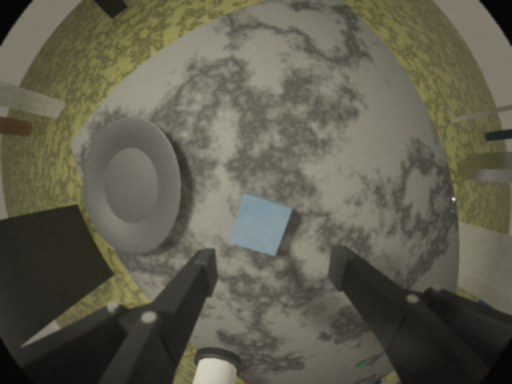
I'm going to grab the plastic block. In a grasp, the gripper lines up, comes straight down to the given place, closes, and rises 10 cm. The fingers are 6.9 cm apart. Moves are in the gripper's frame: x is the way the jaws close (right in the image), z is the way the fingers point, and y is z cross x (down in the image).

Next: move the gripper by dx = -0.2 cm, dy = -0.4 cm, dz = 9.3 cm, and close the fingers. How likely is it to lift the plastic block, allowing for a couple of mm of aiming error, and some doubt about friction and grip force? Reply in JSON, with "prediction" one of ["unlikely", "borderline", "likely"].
{"prediction": "borderline"}

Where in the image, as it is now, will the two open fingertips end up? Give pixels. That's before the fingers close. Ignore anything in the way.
(233, 222) and (296, 221)

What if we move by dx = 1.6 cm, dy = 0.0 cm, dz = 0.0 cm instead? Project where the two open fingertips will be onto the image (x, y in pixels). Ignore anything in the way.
(242, 265) and (350, 258)

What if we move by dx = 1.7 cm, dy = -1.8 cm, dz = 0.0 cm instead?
(243, 237) and (355, 232)
